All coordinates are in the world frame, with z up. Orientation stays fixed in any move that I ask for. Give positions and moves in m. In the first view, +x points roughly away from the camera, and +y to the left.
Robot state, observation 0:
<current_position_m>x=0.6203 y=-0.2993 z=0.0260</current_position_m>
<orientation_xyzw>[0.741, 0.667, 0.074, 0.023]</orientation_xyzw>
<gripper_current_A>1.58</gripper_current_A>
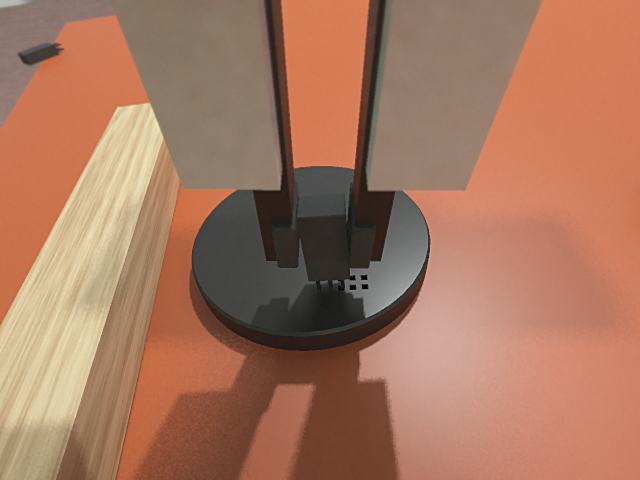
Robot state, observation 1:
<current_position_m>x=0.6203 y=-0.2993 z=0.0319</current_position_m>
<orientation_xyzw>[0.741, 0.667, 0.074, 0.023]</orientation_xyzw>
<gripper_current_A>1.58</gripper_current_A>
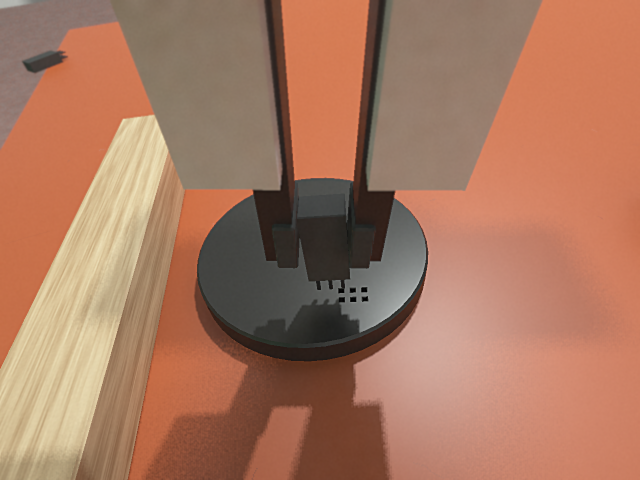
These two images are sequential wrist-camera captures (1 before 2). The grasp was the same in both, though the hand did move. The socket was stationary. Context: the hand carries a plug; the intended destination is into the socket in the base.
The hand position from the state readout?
x=0.6203 y=-0.2993 z=0.0319
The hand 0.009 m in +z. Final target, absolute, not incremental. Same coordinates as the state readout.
x=0.6203 y=-0.2993 z=0.0409
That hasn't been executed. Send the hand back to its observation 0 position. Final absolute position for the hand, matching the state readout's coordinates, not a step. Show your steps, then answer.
Now at x=0.6203 y=-0.2993 z=0.0319
Move by x=0.0000 y=0.0000 z=-0.0059
x: 0.6203 + 0.0000 = 0.6203
y: -0.2993 + 0.0000 = -0.2993
z: 0.0319 - 0.0059 = 0.0260
=> x=0.6203 y=-0.2993 z=0.0260
